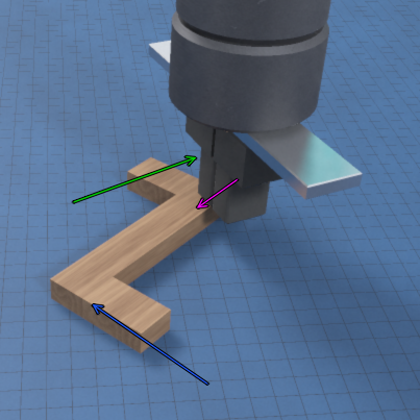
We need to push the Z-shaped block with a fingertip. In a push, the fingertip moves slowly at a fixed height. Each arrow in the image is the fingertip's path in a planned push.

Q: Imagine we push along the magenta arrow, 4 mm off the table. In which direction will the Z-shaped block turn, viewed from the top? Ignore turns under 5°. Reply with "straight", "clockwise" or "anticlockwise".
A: straight
